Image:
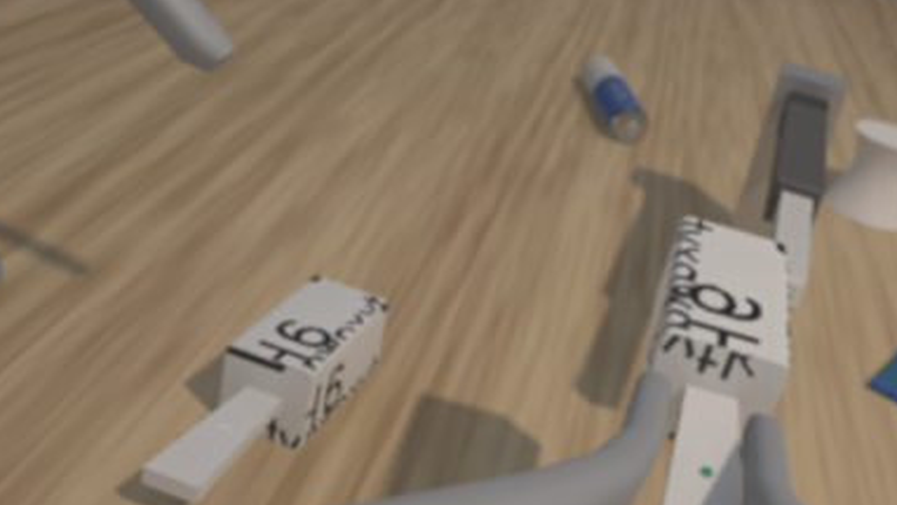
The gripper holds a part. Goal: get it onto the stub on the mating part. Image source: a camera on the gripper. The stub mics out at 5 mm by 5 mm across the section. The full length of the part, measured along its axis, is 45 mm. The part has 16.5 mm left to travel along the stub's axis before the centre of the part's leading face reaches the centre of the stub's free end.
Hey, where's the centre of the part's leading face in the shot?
(719, 273)

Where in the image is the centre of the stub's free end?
(783, 293)

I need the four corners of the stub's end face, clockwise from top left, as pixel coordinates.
(776, 280), (797, 287), (791, 306), (769, 299)

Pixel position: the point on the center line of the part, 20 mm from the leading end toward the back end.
(711, 375)

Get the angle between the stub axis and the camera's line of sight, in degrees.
26

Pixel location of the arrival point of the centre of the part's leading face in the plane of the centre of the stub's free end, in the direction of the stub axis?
(732, 222)

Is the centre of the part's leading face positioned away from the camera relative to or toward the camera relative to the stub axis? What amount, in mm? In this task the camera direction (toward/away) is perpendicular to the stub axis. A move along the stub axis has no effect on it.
9.0 mm toward

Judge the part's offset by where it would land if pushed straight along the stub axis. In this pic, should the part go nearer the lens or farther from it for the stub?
Farther

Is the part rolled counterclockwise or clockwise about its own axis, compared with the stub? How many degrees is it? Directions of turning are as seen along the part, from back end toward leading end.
2° clockwise

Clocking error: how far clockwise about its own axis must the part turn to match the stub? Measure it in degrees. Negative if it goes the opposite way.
-2

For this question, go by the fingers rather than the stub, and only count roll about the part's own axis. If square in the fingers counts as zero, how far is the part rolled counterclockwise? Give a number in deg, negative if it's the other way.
+2

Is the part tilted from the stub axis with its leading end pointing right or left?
Left

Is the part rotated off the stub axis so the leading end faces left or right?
Left

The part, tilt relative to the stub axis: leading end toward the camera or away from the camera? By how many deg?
7° toward

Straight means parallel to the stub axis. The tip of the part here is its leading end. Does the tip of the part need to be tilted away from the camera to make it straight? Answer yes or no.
yes

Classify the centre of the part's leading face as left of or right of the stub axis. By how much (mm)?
8.4 mm left
